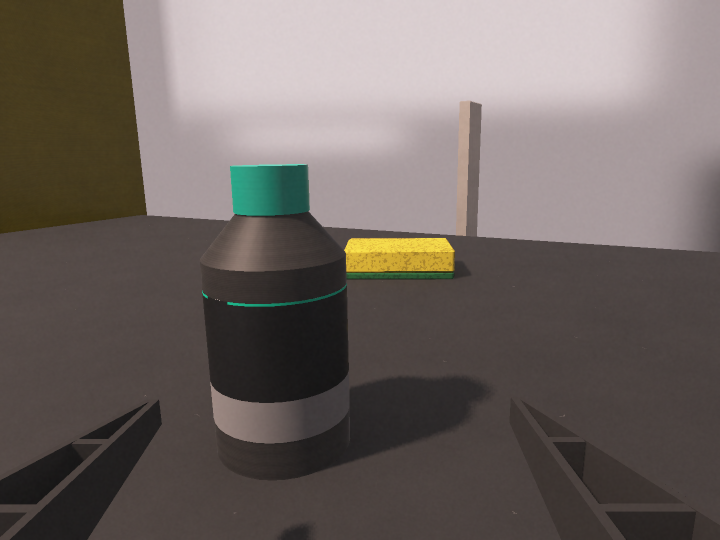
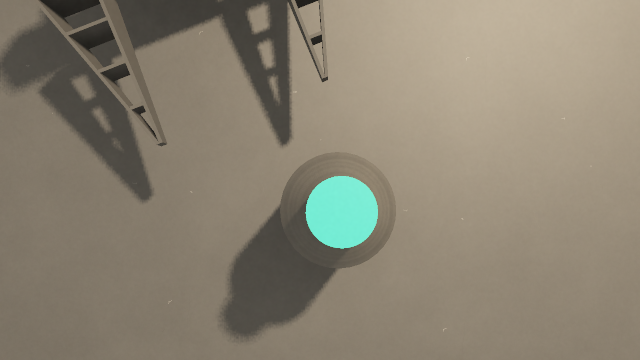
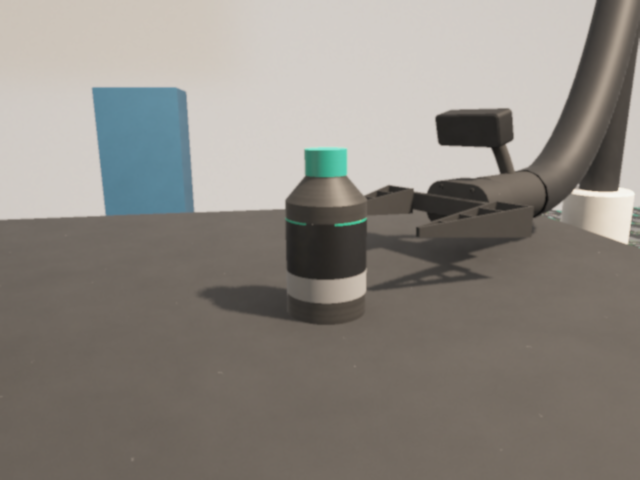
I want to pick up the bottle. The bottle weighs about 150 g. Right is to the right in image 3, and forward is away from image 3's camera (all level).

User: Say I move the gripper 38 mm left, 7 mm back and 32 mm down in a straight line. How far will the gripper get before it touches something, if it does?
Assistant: About 41 mm
